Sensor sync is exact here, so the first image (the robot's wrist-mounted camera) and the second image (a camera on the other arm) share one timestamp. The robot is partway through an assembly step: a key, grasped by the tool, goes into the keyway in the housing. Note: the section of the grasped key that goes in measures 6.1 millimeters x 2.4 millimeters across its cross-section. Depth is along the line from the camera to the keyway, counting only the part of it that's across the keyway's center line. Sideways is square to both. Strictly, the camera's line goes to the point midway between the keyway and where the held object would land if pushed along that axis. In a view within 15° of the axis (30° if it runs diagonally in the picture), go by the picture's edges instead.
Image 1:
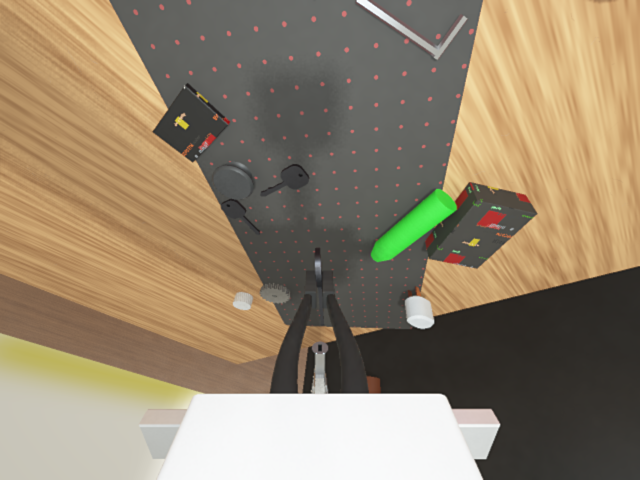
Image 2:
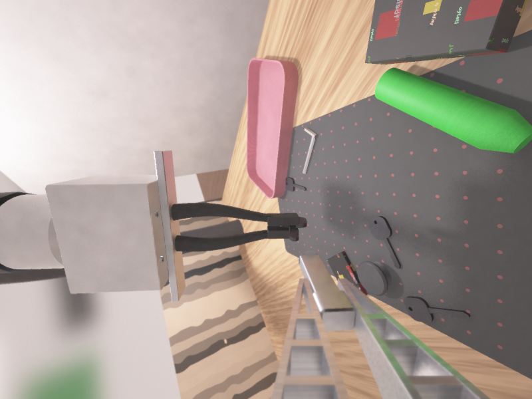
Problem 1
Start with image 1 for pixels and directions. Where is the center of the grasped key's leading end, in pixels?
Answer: [322, 325]

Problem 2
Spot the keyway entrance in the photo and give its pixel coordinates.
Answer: [320, 347]

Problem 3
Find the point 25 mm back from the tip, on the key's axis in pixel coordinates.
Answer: [320, 293]

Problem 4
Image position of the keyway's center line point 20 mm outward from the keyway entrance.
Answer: [320, 326]

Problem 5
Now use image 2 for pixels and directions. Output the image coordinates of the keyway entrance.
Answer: [309, 260]

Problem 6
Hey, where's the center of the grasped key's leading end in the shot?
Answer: [294, 239]

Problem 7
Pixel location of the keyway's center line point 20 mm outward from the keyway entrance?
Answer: [301, 245]

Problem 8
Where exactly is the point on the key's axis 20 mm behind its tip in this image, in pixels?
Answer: [293, 230]

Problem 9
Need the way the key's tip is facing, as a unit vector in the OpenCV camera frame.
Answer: [-0.08, 0.18, -0.98]

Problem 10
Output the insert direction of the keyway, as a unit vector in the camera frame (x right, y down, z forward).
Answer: [0.06, 0.24, -0.97]

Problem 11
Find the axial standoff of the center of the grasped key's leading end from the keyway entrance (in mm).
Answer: 24.8

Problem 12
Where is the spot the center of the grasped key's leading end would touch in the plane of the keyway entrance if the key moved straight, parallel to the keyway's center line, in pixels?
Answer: [302, 257]

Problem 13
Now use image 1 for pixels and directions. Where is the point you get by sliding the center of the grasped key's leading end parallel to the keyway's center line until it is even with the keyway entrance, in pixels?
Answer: [322, 351]

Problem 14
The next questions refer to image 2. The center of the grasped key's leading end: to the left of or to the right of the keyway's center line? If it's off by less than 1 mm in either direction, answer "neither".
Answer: Left

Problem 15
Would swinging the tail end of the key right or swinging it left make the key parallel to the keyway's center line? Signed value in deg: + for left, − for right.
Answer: 6.1

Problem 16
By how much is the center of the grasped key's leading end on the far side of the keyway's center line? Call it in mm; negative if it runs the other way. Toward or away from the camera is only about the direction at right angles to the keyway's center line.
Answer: -3.2

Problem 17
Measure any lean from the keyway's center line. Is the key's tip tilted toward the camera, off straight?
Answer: Yes.

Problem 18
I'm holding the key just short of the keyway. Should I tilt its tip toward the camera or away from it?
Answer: Away from the camera.
